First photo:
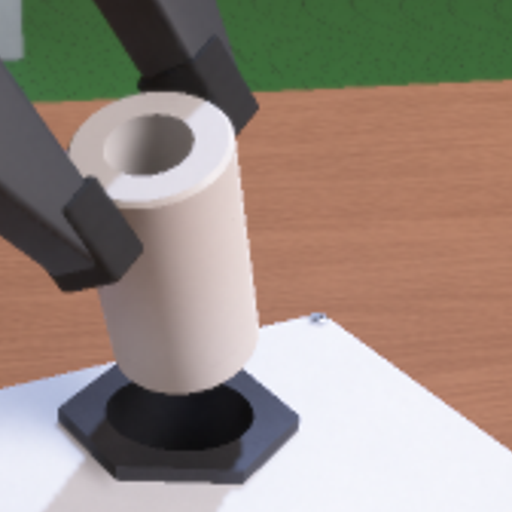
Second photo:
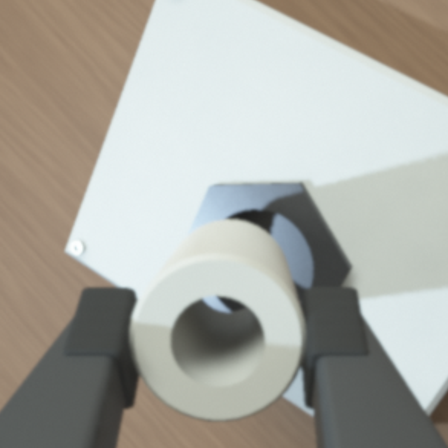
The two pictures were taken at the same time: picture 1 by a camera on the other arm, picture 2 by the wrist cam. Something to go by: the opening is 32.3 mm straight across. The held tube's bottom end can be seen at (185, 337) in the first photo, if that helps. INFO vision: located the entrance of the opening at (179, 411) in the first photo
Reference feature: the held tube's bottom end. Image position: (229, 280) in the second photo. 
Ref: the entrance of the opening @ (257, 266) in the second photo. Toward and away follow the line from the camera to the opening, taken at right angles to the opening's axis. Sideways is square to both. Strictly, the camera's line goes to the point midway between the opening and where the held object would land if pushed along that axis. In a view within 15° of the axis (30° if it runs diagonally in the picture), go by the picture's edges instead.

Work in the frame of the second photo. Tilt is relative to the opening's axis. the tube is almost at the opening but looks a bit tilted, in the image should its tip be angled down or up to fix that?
its tip should be angled down.
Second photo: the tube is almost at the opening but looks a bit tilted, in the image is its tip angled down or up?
its tip is angled up.
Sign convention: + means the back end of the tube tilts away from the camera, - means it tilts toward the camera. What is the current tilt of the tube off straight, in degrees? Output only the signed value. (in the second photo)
-19
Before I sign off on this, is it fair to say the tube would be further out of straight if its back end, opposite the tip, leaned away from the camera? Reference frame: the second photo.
No
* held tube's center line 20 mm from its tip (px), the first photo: (171, 264)
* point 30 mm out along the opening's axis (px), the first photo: (185, 280)
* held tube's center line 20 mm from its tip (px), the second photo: (225, 300)
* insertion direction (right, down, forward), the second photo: [0.36, -0.21, 0.91]
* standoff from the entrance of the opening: 17.0 mm
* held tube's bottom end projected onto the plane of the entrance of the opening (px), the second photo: (253, 266)
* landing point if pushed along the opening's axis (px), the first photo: (182, 409)
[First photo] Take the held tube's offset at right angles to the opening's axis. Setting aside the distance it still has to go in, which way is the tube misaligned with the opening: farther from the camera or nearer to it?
Farther
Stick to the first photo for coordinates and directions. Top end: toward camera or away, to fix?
away
